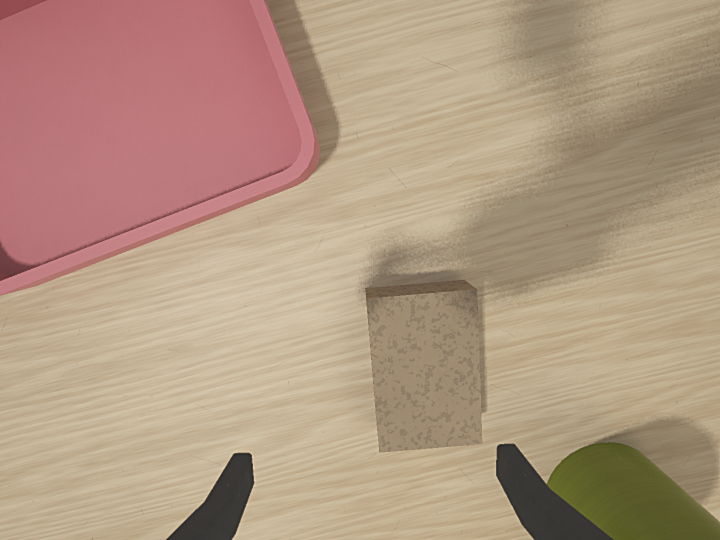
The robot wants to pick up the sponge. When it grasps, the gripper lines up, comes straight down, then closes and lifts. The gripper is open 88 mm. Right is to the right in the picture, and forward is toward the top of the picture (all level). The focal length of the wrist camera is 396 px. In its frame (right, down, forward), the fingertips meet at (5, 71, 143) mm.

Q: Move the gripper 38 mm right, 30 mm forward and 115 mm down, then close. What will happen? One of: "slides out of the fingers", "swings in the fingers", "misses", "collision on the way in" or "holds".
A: holds

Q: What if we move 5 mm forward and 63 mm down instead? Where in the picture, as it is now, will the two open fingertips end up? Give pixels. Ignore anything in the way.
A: (283, 379) and (454, 373)

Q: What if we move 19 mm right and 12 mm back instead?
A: (307, 499) and (546, 491)

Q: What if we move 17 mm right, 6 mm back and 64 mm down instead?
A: (318, 398) and (485, 392)

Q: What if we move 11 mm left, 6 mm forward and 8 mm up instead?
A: (214, 469) and (473, 460)

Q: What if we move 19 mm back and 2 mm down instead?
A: (256, 511) and (491, 503)

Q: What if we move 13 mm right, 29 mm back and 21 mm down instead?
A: (300, 497) and (506, 490)
